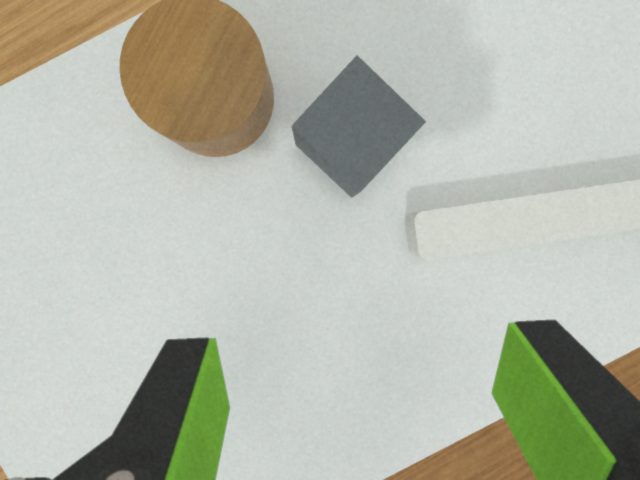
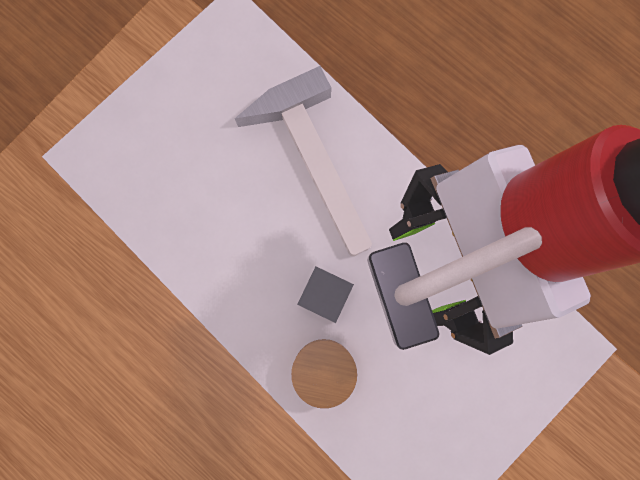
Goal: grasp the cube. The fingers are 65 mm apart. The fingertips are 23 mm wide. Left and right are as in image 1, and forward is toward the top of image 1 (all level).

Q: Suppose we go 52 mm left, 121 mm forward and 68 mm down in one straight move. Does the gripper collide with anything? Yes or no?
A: No
